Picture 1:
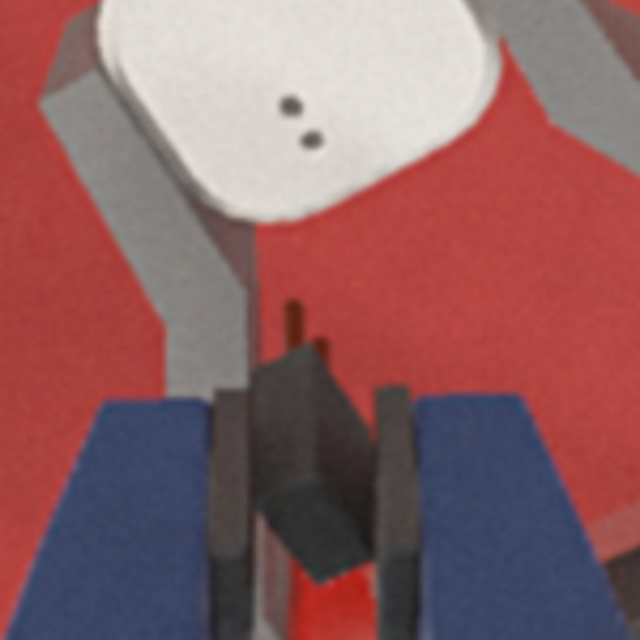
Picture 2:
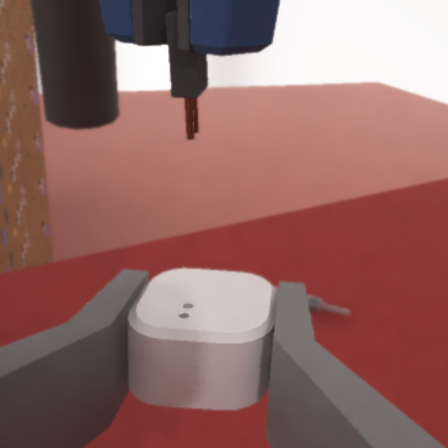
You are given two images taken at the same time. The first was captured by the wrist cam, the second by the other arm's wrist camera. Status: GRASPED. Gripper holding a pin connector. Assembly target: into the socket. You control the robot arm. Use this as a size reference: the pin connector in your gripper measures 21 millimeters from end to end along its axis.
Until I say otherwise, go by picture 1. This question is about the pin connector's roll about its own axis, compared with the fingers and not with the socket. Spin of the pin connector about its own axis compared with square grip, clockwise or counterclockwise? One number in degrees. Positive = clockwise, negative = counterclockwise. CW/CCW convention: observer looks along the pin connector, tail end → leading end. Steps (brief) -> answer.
Across its leading end, its midline runs from [298, 330] to [315, 321]
Square in the fingers, that would run from [297, 326] to [316, 325]
So it's rolled about 29° counterclockwise
Answer: -29

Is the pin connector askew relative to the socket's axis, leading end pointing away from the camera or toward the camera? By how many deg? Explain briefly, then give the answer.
Leading end at [307, 326]
20 mm back along its center line: [315, 521]
If it were straight, that would be at [309, 484]
The difference has a component of 38.5 px away from the camera
At about 14.23 px/mm, that's 38.5 / 14.23 = 2.7 mm
Its tail end leans asin(2.7 / 20) = 8° that way, so its leading end points toward the camera
Answer: 8° toward

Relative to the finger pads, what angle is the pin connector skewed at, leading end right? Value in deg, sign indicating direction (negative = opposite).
-1

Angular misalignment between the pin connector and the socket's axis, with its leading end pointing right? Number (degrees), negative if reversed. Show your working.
Leading end at [307, 326]
20 mm back along its center line: [315, 521]
If it were straight, that would be at [309, 484]
The difference has a component of 5.6 px right
At about 16.84 px/mm, that's 5.6 / 16.84 = 0.3 mm
Its tail end leans asin(0.3 / 20) = 1° that way, so its leading end points left
Answer: -1
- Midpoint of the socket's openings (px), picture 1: [302, 124]
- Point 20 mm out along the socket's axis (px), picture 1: [303, 231]
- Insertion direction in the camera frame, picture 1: [0.00, -0.57, 0.82]
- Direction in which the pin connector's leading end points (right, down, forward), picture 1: [-0.02, -0.67, 0.74]
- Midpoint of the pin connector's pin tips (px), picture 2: [192, 135]
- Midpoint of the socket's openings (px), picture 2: [186, 310]
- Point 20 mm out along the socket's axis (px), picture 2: [189, 214]
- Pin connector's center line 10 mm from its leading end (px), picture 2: [189, 79]
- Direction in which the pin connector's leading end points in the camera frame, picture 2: [-0.04, 0.92, 0.39]
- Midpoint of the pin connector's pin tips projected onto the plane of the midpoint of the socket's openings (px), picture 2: [187, 309]
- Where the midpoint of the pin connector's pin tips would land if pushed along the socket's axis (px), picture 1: [304, 121]
